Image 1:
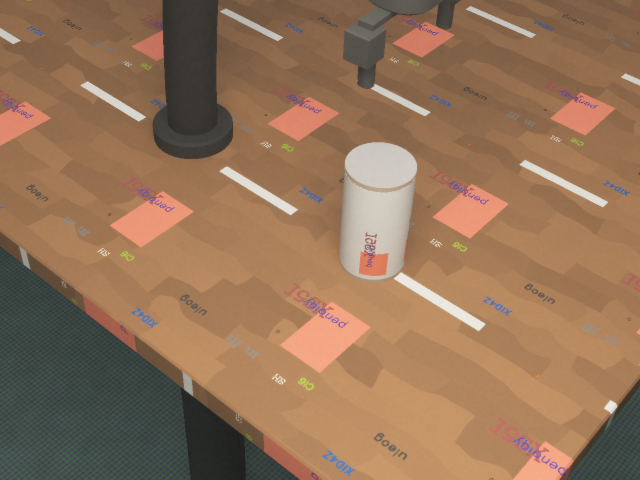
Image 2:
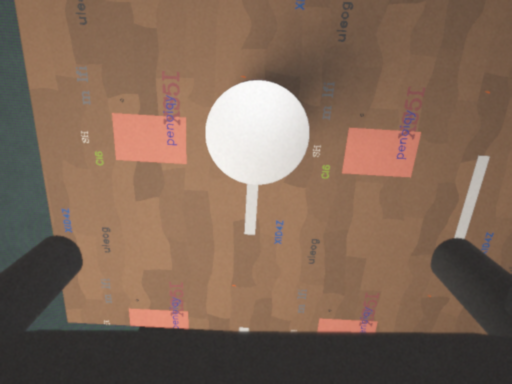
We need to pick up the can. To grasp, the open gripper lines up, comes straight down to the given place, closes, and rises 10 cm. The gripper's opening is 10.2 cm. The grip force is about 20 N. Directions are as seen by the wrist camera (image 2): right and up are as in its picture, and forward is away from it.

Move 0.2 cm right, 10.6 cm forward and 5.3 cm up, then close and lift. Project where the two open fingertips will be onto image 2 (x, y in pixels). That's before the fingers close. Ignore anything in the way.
(177, 137) and (342, 138)

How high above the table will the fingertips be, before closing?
12.9 cm

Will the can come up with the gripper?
No

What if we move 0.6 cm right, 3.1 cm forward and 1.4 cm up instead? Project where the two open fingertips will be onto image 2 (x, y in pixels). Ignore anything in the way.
(141, 205) and (404, 206)

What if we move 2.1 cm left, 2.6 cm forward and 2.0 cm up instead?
(63, 189) and (336, 190)

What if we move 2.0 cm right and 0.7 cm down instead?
(151, 278) and (499, 281)

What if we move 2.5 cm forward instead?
(119, 241) and (394, 243)

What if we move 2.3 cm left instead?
(5, 255) and (352, 258)

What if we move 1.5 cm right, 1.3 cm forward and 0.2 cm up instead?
(147, 243) and (453, 245)
